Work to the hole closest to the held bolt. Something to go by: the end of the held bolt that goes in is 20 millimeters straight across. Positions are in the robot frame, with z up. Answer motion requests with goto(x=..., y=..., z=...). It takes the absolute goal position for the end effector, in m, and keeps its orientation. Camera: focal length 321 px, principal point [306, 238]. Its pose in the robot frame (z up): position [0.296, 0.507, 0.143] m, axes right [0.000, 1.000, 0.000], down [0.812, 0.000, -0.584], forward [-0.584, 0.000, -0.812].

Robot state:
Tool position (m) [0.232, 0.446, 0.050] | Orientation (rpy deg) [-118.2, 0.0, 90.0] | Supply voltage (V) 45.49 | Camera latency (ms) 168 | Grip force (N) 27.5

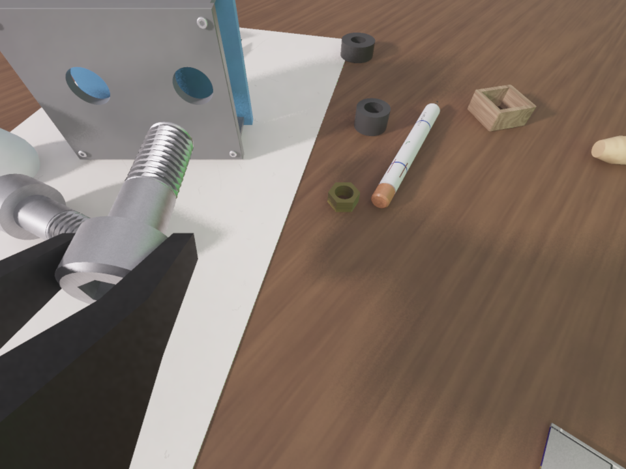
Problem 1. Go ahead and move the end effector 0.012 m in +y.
goto(x=0.232, y=0.458, z=0.050)

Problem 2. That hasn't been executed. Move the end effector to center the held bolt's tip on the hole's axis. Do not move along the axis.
goto(x=0.232, y=0.446, z=0.050)
